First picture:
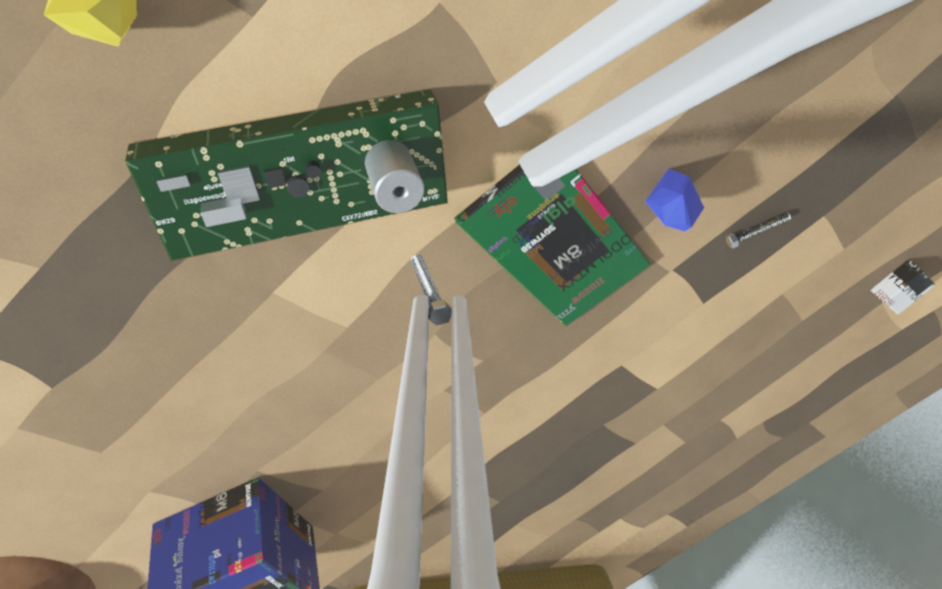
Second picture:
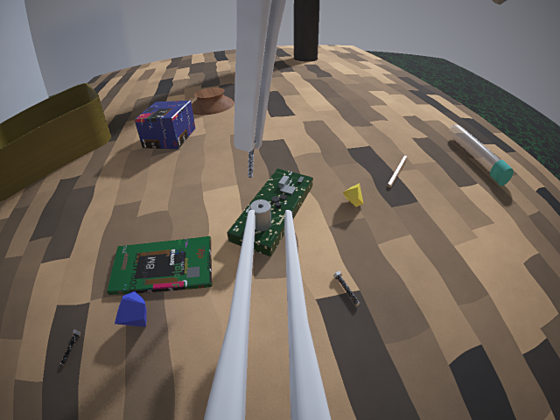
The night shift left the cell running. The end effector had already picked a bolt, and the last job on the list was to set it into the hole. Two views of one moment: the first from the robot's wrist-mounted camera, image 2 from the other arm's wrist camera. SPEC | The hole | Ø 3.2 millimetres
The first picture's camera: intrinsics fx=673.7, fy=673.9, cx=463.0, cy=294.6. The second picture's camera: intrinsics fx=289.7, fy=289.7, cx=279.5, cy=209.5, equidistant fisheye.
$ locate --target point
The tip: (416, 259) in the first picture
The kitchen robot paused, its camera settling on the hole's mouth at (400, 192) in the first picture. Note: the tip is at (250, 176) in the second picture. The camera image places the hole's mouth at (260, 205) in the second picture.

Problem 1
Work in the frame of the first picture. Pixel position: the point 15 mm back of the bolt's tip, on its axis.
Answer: (431, 293)

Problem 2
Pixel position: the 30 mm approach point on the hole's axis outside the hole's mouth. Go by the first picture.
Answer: (426, 265)

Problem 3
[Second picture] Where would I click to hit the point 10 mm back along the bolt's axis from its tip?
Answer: (250, 162)

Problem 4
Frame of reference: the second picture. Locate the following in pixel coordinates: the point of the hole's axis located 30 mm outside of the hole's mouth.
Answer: (257, 164)

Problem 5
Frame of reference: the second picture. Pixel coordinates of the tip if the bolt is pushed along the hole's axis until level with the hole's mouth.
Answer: (252, 202)

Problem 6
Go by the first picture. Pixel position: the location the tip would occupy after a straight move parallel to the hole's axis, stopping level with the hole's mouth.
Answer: (400, 212)

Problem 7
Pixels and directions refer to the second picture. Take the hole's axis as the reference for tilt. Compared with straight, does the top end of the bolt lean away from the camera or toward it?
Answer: toward

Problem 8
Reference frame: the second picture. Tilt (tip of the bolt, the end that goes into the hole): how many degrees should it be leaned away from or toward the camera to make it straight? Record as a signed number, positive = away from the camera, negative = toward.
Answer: -4°

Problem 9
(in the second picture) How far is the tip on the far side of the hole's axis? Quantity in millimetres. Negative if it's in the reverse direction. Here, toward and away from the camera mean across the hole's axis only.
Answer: 4

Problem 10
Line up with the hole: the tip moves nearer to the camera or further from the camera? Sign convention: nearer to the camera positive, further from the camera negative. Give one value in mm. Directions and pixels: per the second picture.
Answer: 4

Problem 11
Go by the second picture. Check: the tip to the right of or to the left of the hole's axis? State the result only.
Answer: Left

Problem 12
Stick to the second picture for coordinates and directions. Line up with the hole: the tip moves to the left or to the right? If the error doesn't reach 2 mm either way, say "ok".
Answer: Right

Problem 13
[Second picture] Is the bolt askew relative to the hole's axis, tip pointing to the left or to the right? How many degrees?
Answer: 5° left
